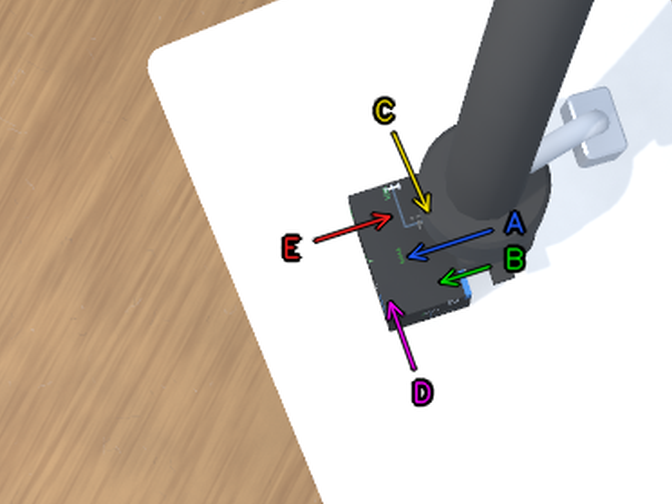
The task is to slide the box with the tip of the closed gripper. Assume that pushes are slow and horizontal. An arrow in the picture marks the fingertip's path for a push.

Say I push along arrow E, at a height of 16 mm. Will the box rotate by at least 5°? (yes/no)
yes
